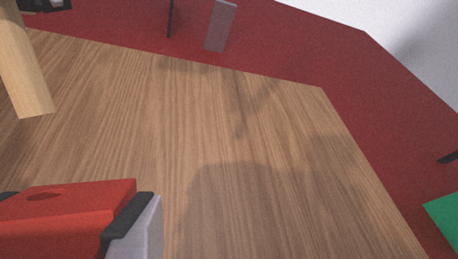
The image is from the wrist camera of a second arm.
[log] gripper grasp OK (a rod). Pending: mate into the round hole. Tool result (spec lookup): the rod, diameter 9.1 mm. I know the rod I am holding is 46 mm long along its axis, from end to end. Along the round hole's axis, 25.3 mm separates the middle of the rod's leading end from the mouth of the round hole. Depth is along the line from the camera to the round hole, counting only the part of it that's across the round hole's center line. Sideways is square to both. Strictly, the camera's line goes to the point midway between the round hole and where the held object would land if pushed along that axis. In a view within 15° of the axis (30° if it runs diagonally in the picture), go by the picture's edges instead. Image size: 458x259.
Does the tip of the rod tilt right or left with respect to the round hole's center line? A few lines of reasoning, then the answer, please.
Tip at (39, 115)
20 mm back along its center line: (12, 47)
If it were straight, that would be at (32, 48)
The difference has a component of 20.5 px left
At about 4.82 px/mm, that's 20.5 / 4.82 = 4.3 mm
Its tail end leans asin(4.3 / 20) = 12° that way, so its tip points right
So: right
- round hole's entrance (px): (47, 194)
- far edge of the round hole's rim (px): (46, 190)
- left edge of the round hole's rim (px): (26, 198)
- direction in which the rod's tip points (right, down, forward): [0.18, 0.96, 0.22]
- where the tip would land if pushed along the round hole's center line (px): (47, 194)
